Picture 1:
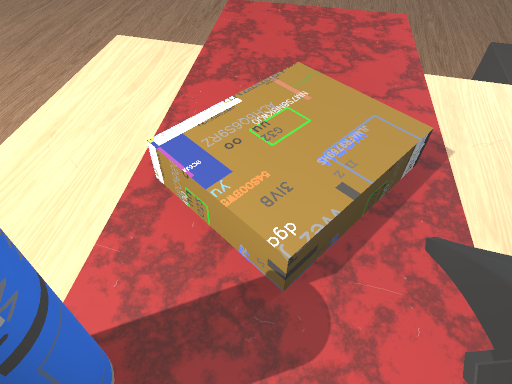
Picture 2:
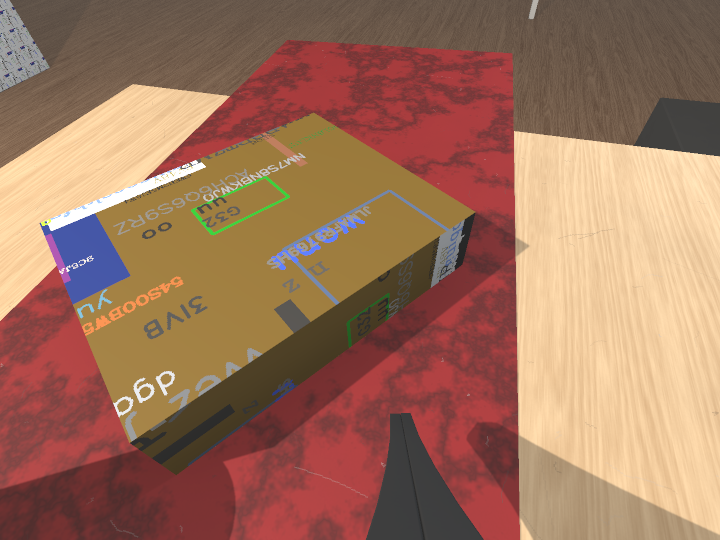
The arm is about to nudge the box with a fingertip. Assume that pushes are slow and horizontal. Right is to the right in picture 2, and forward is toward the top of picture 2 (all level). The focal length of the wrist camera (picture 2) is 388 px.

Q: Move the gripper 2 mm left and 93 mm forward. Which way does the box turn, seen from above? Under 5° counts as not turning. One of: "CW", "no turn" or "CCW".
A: CCW

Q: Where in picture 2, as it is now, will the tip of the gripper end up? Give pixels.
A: (382, 235)

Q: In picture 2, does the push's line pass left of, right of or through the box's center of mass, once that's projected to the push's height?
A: Right of it

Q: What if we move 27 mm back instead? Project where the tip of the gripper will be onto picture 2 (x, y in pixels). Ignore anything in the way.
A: (406, 514)

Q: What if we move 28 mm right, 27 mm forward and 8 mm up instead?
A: (471, 340)
